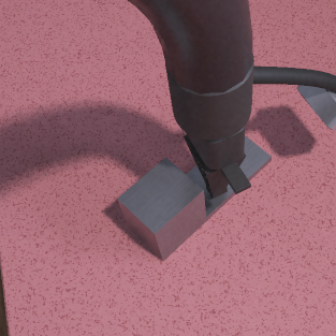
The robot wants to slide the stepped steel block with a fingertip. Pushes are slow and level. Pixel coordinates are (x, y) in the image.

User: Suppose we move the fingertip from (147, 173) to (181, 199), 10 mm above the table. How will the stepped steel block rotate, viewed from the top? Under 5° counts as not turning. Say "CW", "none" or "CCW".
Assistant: CW
